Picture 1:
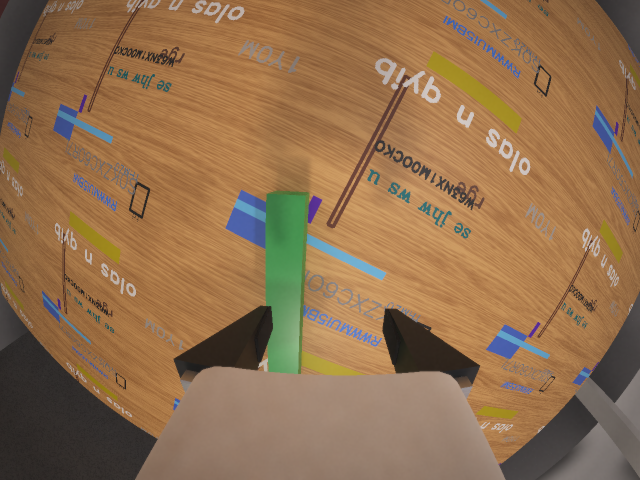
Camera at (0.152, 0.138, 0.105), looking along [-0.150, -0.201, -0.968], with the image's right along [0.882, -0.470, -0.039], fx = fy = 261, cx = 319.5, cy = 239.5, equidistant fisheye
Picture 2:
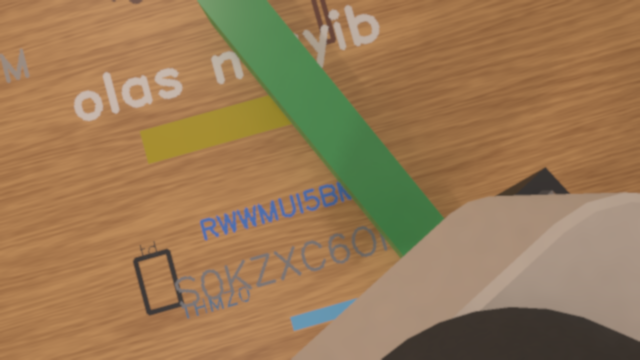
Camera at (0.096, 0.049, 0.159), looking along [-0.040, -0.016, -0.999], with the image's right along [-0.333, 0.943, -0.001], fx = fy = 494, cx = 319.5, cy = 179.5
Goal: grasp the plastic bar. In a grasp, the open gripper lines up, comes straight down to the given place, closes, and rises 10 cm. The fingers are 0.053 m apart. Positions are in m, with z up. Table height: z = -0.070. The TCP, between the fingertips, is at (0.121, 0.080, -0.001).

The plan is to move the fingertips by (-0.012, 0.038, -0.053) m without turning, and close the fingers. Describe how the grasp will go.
It's held firmly, and lifts cleanly.
